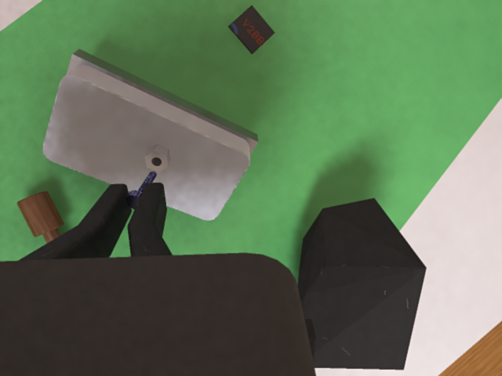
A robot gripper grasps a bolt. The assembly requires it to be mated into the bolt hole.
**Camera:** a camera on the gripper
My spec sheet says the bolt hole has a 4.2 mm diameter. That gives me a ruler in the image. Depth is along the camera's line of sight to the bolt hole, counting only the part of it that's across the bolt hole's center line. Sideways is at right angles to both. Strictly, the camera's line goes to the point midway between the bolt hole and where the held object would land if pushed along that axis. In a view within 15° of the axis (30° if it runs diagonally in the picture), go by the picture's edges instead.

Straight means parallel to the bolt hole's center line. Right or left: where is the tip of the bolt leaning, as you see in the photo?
right
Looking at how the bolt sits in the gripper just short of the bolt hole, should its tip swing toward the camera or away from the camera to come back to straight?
Its tip should swing 9° away from the camera.
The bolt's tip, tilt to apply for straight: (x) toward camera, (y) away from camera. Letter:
y
